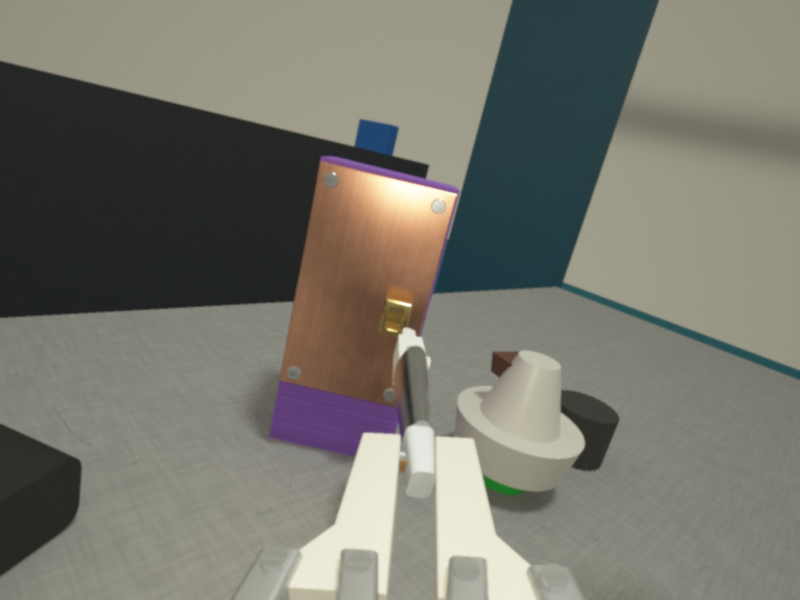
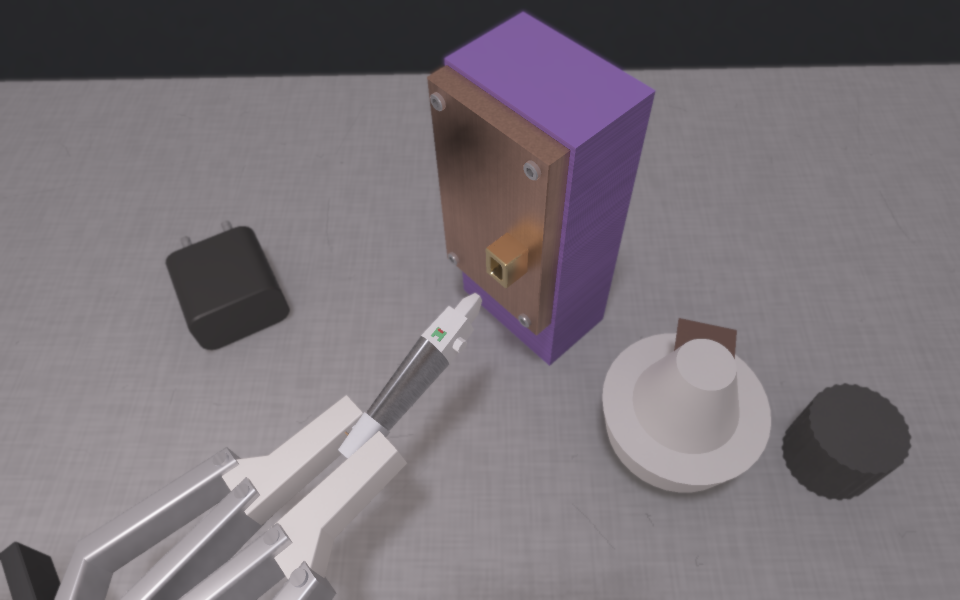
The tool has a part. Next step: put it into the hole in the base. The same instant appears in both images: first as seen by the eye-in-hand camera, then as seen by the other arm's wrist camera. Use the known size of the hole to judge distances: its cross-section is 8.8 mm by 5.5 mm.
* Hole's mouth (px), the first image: [395, 319]
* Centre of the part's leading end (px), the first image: [405, 332]
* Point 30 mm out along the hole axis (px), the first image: [391, 350]
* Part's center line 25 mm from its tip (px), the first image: [410, 379]
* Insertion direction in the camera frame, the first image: [0.04, -0.27, 0.96]
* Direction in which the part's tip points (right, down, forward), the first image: [-0.04, -0.50, 0.87]
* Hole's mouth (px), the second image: [495, 269]
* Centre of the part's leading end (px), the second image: [478, 296]
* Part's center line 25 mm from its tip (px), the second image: [429, 358]
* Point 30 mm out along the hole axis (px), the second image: [425, 323]
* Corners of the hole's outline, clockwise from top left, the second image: [489, 256], [501, 266], [501, 281], [490, 272]
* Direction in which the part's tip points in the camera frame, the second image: [0.61, -0.76, 0.22]
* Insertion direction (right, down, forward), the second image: [0.73, -0.57, 0.36]
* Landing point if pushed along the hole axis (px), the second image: [504, 276]
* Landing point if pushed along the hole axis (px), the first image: [406, 321]
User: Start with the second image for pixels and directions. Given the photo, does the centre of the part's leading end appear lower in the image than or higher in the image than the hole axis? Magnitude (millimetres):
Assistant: Lower, 4 mm
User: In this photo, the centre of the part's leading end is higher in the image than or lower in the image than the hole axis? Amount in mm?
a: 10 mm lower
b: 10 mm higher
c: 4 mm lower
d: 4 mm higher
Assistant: c
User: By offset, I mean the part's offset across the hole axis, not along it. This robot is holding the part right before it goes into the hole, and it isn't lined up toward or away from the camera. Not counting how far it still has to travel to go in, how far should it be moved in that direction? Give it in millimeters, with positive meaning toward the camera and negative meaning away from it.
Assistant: -2 mm
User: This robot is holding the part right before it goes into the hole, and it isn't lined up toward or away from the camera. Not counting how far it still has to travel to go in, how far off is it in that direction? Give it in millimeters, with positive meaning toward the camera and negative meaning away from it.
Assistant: +2 mm
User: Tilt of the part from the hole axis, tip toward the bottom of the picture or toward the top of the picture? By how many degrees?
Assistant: Up, 13°
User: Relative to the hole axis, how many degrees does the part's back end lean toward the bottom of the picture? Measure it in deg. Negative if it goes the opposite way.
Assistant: 13
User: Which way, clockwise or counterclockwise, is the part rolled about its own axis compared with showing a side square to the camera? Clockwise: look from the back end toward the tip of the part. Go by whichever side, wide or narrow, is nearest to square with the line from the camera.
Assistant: Counterclockwise
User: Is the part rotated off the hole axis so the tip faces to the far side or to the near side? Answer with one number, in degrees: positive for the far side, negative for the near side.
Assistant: -8
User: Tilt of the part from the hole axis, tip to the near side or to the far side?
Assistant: Near side
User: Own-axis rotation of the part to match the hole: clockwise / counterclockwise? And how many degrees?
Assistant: Clockwise, 2°
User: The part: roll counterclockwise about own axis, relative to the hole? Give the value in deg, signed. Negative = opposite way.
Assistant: 2
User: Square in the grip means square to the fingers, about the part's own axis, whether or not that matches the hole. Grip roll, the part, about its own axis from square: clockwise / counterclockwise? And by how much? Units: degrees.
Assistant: Clockwise, 11°
